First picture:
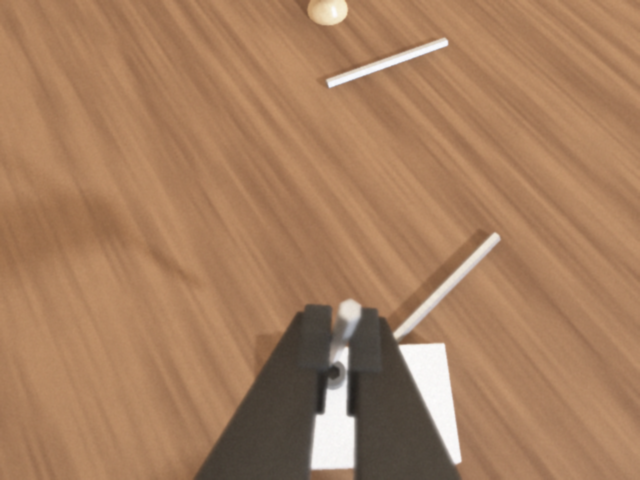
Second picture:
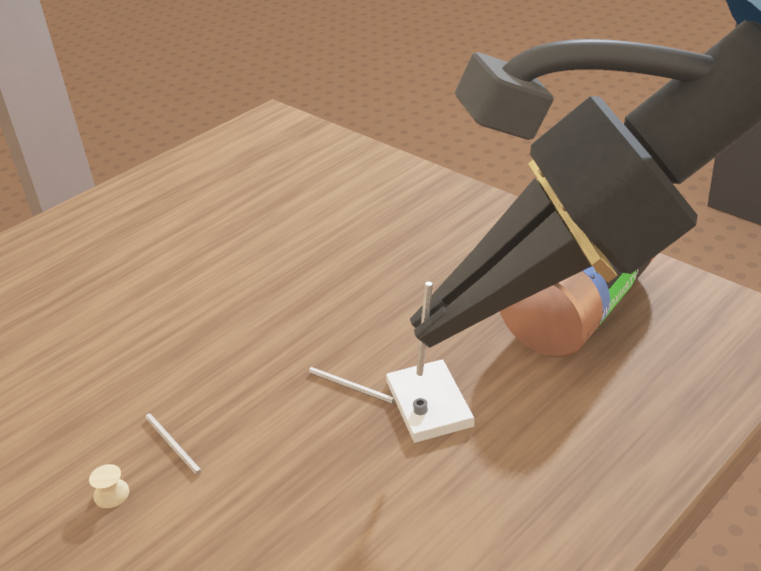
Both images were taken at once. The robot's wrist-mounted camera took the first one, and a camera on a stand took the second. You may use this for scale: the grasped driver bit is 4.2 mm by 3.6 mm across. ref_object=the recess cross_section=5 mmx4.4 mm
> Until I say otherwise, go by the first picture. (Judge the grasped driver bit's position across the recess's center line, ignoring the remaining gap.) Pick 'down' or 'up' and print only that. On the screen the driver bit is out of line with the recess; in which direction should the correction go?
up

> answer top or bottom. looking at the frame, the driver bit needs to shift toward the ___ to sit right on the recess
top

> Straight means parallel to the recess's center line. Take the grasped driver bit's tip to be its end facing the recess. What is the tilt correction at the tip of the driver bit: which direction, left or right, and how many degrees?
Right, 2°

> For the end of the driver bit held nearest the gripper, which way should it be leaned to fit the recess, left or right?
left

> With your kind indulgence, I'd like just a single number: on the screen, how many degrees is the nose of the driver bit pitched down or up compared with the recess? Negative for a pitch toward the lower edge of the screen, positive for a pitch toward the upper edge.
+8°

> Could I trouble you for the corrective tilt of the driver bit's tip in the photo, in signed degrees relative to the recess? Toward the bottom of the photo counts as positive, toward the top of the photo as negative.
+8°
